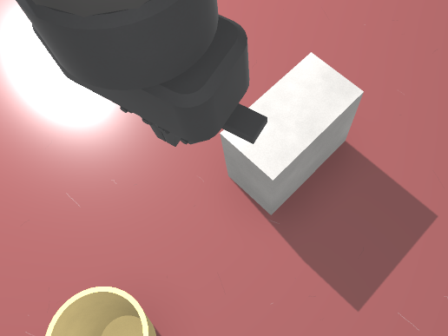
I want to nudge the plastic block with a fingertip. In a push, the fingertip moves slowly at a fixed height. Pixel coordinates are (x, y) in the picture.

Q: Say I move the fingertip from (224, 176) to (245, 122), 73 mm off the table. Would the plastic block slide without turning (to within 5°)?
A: No
